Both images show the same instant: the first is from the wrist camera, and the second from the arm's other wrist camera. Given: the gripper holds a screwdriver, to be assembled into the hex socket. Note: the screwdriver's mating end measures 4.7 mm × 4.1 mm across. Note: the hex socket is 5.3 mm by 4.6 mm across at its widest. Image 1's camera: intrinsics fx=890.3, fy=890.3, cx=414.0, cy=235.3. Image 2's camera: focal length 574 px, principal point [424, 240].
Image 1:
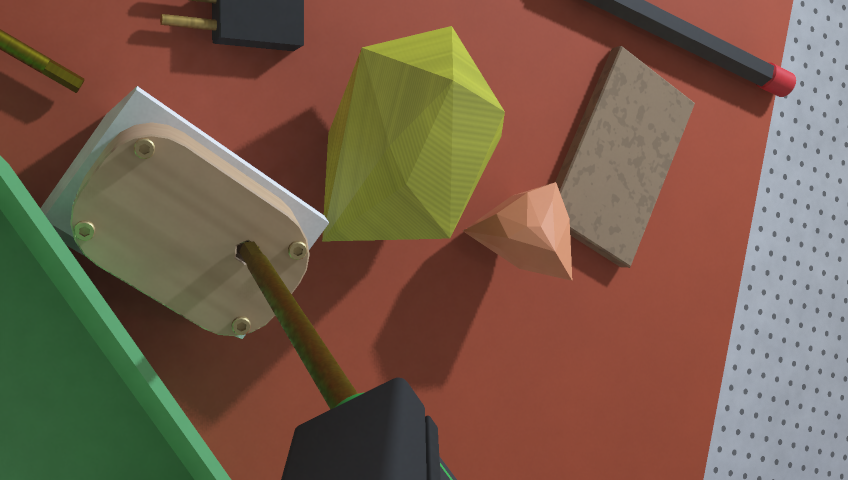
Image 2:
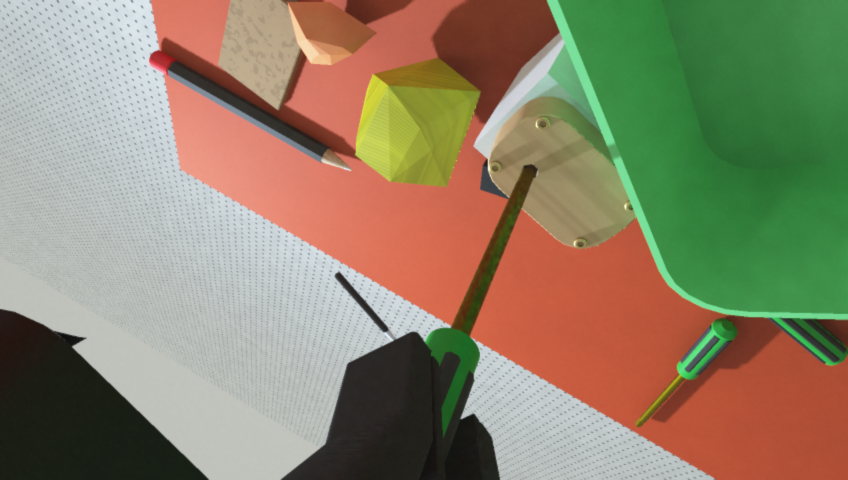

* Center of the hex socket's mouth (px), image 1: [246, 252]
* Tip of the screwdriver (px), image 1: [249, 249]
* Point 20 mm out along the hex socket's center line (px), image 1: [255, 280]
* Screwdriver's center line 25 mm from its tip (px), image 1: [271, 286]
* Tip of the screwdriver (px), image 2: [528, 173]
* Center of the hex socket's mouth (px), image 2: [530, 171]
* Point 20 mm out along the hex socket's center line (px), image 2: [523, 200]
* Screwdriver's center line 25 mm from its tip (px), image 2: [512, 209]
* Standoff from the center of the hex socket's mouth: 0.3 mm
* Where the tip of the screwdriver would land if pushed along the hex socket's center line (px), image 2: [528, 172]
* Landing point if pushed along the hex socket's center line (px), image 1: [249, 249]

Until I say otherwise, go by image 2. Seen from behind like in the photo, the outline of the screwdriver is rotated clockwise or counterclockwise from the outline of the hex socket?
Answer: clockwise

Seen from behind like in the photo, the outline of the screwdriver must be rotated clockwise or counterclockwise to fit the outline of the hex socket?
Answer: counterclockwise
